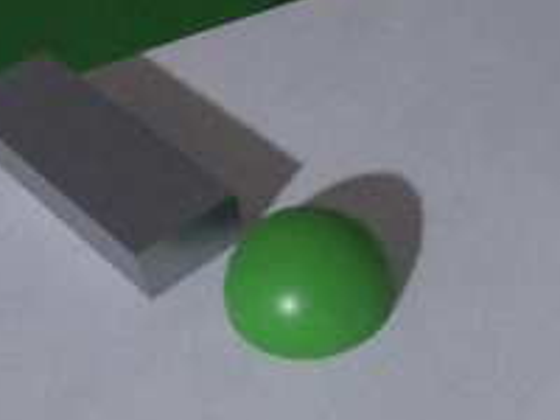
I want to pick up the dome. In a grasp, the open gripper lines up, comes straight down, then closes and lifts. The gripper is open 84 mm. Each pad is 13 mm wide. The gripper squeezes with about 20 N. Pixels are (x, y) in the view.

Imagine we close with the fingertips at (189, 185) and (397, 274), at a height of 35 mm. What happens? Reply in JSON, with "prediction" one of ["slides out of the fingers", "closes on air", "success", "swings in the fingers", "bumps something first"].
{"prediction": "closes on air"}
